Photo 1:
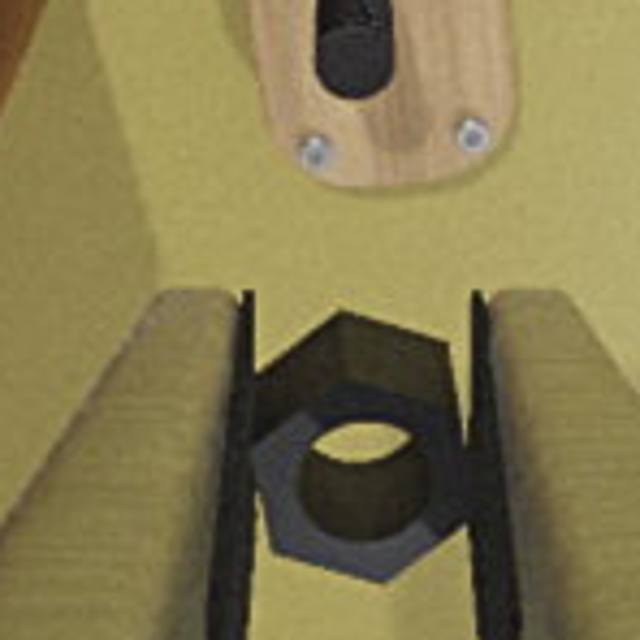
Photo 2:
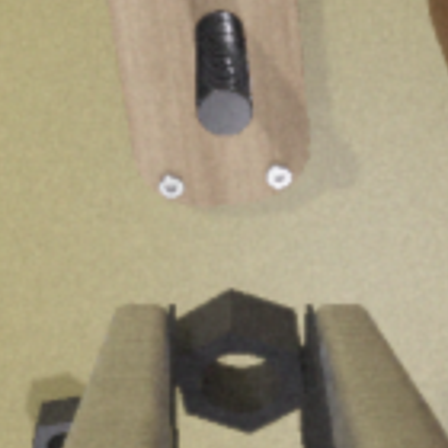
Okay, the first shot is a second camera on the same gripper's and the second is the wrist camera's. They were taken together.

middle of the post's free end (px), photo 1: (354, 65)
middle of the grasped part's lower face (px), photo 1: (358, 405)
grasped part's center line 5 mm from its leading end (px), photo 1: (363, 461)
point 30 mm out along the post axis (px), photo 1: (357, 267)
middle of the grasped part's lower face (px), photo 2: (240, 337)
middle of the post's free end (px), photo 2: (225, 113)
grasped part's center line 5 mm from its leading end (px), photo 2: (240, 371)
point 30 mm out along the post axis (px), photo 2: (234, 252)
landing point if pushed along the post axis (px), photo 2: (225, 114)
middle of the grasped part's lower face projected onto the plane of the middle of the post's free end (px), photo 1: (354, 65)
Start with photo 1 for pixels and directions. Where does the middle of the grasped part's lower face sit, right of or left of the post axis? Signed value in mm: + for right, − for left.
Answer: 0.0
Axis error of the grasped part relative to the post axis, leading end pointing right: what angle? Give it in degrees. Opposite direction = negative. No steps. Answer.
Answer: -3
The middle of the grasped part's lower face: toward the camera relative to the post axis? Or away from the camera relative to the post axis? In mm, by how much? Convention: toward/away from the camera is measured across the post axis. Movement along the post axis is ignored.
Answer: toward, 0.1 mm
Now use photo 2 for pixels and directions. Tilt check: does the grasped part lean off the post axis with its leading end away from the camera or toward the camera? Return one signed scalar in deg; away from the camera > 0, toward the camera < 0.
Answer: -1
